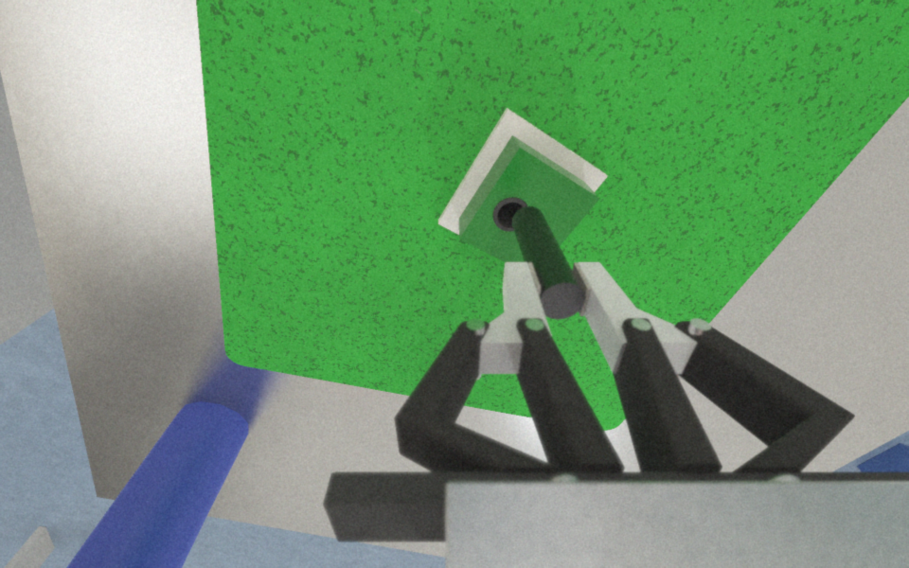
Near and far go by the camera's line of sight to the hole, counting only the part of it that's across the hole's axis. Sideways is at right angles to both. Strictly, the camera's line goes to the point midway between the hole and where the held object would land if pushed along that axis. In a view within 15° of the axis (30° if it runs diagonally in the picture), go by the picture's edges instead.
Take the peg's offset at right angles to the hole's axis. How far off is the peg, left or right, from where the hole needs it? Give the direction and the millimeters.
6.5 mm right

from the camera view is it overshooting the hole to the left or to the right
to the right

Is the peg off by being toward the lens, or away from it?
Toward the lens, 7.9 mm.
